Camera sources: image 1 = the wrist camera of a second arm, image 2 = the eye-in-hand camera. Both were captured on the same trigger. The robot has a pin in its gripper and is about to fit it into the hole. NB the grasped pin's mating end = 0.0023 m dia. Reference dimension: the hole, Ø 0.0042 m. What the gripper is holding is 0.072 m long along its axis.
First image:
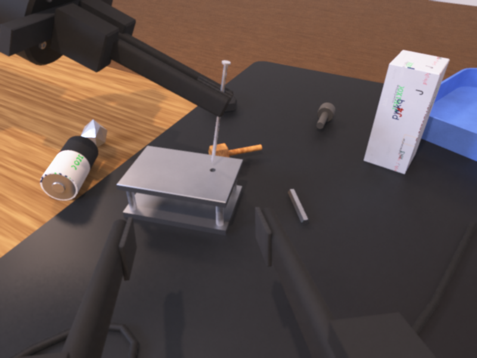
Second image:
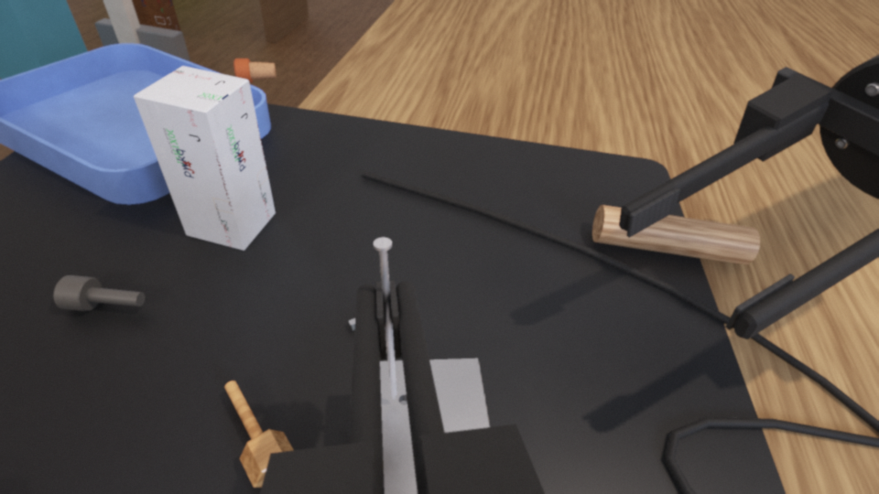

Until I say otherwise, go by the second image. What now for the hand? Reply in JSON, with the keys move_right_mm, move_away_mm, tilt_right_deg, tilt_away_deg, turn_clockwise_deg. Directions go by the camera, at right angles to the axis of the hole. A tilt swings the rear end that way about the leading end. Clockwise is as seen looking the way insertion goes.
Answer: {"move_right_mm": 3.8, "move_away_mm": 1.5, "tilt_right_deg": 4, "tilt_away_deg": -7, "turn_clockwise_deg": 0}
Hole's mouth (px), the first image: [212, 170]
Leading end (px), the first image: [212, 163]
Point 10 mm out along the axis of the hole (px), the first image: [212, 158]
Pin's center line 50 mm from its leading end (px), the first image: [221, 96]
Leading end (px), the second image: [394, 399]
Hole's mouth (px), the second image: [404, 399]
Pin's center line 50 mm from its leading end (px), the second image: [386, 299]
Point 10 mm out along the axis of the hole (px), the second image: [405, 386]
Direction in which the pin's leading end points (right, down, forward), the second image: [-0.01, 0.80, 0.60]
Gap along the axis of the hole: 3 mm
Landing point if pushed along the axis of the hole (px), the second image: [393, 403]
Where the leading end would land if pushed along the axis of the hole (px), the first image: [212, 166]
